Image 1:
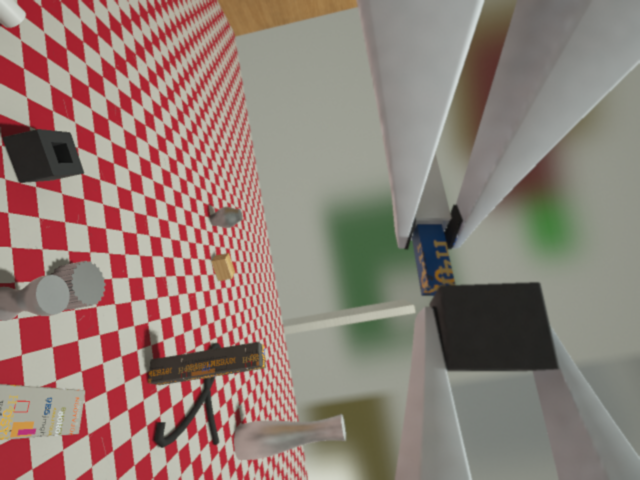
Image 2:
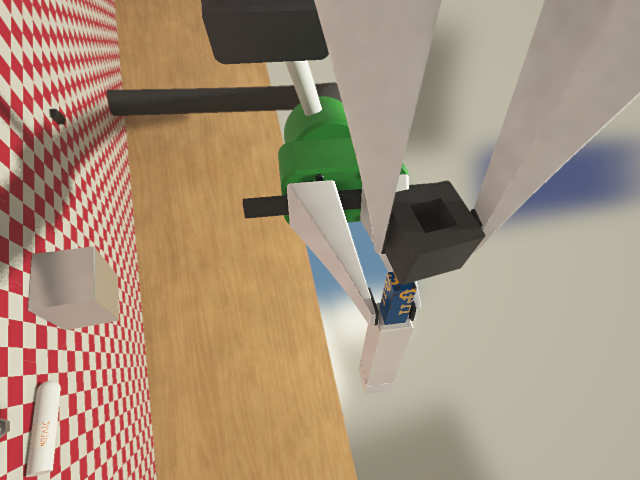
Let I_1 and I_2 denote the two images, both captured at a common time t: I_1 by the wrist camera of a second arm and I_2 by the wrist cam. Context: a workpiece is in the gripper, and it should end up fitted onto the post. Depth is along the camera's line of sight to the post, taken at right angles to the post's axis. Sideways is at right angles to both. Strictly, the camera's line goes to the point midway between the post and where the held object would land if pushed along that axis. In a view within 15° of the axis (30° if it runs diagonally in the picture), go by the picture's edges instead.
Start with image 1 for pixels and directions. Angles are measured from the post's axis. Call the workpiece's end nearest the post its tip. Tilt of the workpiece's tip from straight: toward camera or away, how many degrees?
Toward, 10.4°

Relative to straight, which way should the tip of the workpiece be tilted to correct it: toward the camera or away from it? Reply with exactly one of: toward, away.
away

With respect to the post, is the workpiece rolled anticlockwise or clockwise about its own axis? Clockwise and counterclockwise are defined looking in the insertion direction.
anticlockwise

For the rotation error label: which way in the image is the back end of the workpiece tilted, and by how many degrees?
Left, 4.5°

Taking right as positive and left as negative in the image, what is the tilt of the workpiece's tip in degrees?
4.5°

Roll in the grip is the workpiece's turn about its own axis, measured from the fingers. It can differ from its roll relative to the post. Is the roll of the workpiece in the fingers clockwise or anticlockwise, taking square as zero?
anticlockwise

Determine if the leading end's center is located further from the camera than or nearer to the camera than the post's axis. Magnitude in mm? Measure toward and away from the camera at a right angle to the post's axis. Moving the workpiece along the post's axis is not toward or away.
6.1 mm nearer
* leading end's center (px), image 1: [478, 294]
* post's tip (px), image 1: [438, 290]
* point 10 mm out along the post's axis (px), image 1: [443, 320]
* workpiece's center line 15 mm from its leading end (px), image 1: [486, 346]
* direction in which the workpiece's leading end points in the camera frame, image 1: [0.00, -0.93, 0.36]
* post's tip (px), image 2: [401, 280]
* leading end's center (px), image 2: [416, 248]
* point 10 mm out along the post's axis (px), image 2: [406, 262]
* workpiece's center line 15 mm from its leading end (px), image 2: [428, 225]
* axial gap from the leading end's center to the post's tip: 5.6 mm
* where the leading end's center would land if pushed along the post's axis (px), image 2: [414, 258]
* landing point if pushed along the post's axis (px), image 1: [473, 276]
